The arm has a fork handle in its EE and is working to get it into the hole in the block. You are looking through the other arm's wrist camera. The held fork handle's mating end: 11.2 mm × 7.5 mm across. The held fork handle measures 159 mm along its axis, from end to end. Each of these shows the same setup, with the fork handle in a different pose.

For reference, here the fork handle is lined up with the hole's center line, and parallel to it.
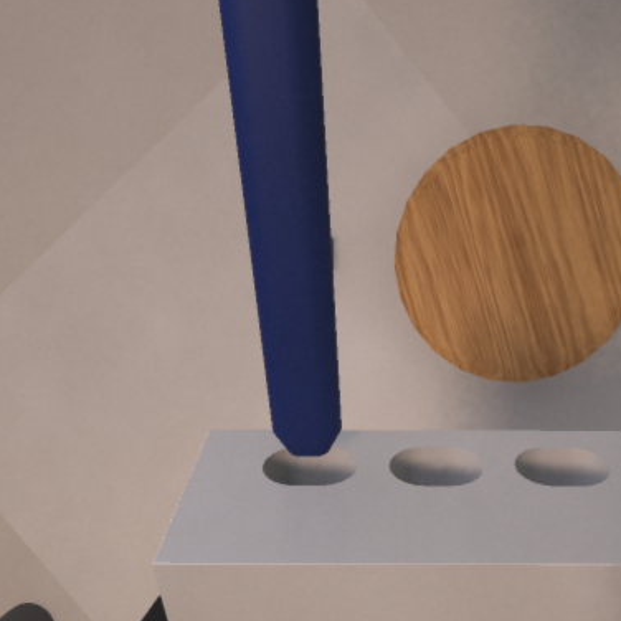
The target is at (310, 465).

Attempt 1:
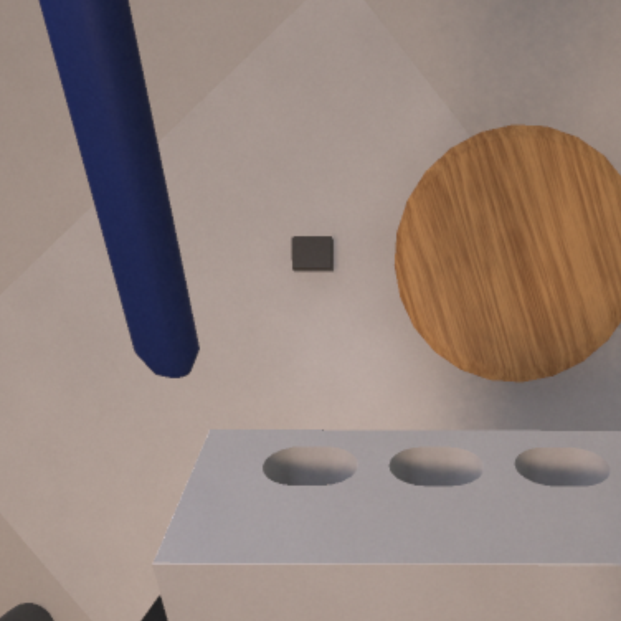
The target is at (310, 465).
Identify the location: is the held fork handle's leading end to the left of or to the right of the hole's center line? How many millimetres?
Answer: 20 mm left

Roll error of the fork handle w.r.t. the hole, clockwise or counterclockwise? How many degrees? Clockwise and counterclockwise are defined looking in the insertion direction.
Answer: 20° clockwise

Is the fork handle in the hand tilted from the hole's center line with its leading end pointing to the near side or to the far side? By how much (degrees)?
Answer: 3° to the far side

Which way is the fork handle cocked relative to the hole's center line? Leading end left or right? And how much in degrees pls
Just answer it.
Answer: 1° right

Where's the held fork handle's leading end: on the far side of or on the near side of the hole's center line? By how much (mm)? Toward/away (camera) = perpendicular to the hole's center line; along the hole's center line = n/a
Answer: 17 mm to the far side

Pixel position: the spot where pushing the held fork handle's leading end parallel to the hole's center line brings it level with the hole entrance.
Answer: (184, 429)

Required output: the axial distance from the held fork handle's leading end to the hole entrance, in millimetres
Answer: 11
